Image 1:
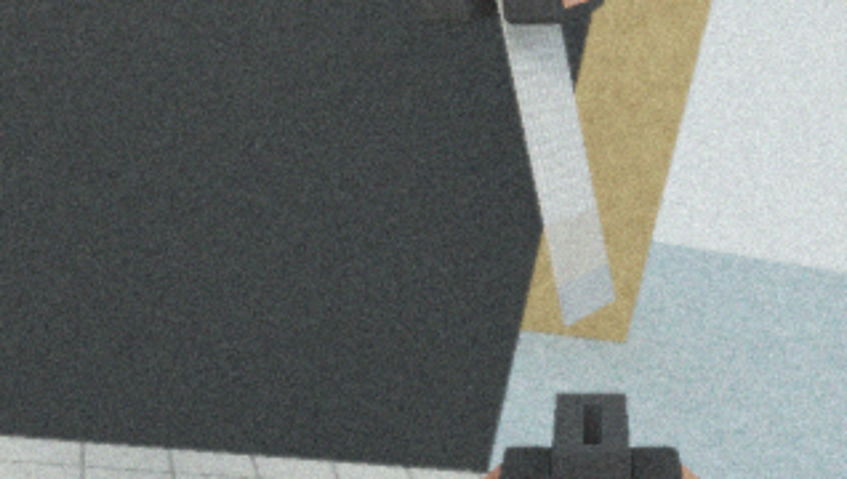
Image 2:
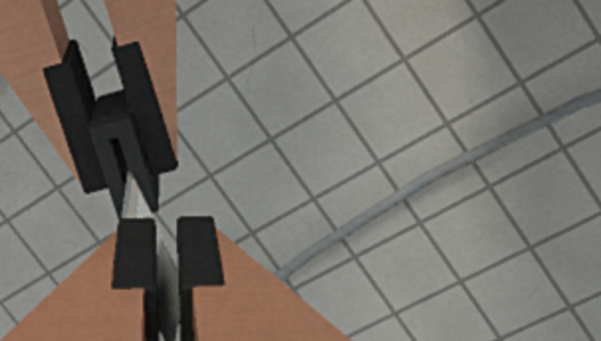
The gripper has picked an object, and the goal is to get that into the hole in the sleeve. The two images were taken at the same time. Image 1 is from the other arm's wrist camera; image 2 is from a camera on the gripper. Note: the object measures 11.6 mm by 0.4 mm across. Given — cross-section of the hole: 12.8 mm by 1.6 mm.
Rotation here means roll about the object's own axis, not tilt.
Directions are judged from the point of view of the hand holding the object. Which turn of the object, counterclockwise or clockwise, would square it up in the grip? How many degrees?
Counterclockwise, 10°
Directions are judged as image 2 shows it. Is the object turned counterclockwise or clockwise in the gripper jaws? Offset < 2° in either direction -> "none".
Clockwise
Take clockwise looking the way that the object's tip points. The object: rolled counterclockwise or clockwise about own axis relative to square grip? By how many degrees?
Clockwise, 10°
